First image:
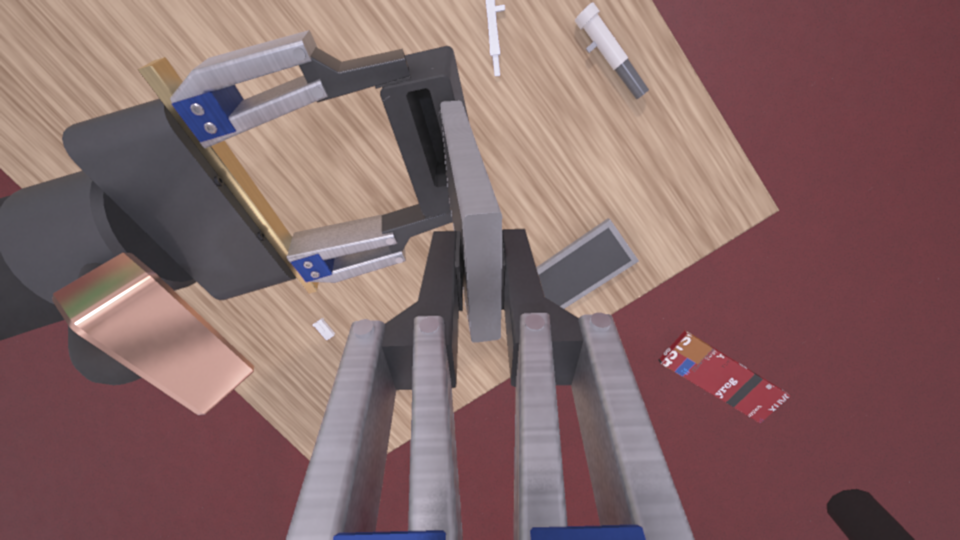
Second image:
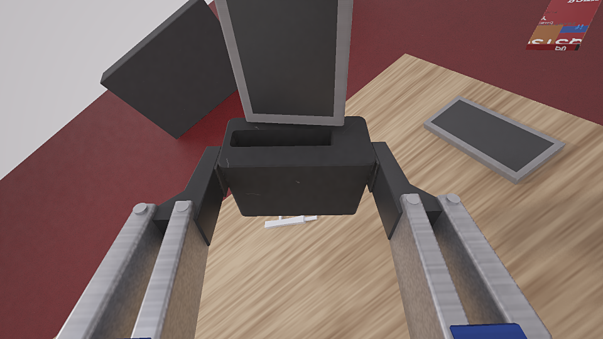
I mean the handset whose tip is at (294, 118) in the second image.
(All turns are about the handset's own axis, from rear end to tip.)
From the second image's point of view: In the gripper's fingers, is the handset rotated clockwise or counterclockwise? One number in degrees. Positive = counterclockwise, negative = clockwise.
0
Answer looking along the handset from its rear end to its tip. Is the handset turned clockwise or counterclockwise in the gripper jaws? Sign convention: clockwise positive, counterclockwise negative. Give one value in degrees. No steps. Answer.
0
